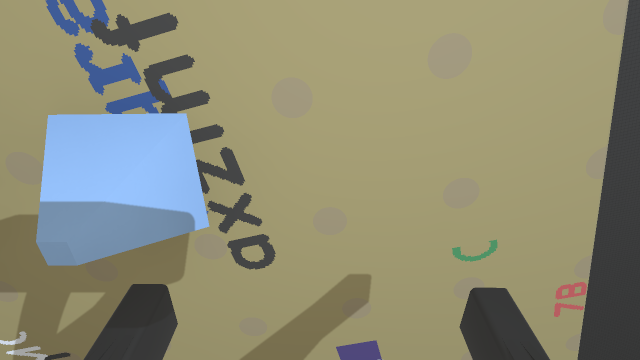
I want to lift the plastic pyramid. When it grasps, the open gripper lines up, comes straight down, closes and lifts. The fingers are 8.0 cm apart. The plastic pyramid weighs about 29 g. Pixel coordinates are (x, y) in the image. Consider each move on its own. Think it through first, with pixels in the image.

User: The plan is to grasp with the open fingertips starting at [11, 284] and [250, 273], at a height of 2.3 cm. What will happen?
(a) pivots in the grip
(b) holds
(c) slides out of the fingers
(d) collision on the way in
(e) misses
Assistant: Way in: clear.
Between the pads: nothing. They close 0.7 cm to the side of it.
Answer: e

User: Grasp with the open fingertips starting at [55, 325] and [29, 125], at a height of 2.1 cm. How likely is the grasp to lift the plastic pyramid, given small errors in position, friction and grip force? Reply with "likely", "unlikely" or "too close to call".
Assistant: Way in: clear.
The fingers overlap it by 0.8 cm from their tips.
They meet a corner or a slope.
That's too steep for friction to hold.
Answer: unlikely
